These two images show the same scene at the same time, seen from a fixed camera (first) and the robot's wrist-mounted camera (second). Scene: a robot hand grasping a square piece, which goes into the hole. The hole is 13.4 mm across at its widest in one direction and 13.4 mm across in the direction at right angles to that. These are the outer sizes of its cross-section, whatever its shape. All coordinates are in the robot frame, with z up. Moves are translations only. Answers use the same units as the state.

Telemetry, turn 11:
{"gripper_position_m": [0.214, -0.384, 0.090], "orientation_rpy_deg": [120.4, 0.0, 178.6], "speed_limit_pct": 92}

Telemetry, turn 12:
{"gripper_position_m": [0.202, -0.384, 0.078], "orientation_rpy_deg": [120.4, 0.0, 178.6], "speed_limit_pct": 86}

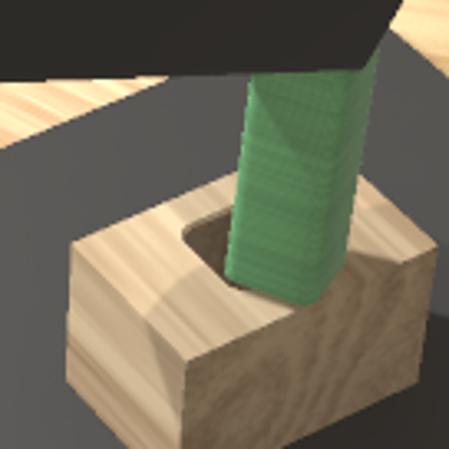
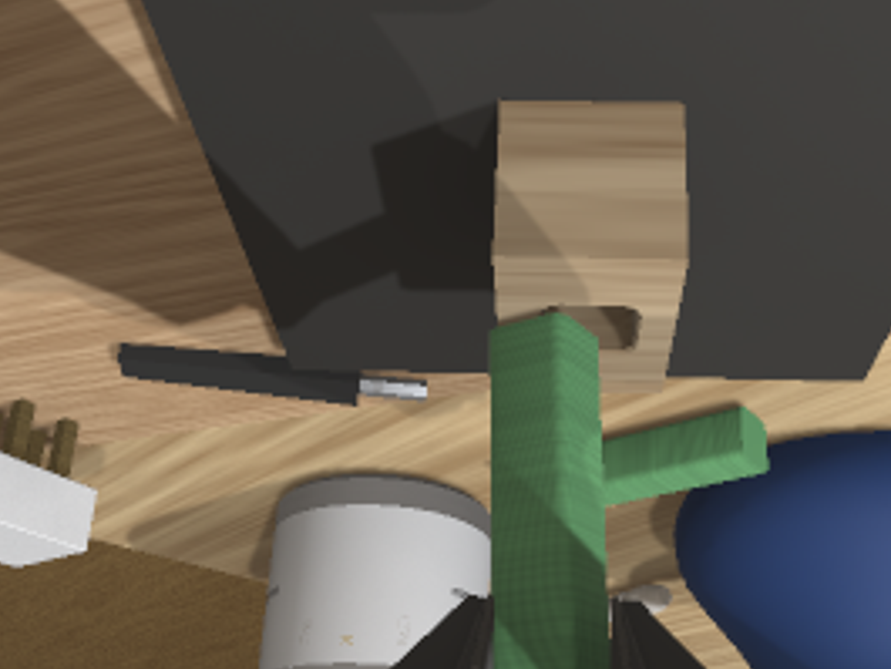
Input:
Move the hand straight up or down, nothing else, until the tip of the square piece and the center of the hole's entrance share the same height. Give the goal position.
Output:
[0.202, -0.384, 0.077]

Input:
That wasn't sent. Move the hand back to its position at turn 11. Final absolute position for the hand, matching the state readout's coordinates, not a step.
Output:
[0.214, -0.384, 0.090]

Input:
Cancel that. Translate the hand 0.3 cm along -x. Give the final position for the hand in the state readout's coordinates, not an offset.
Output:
[0.199, -0.384, 0.078]
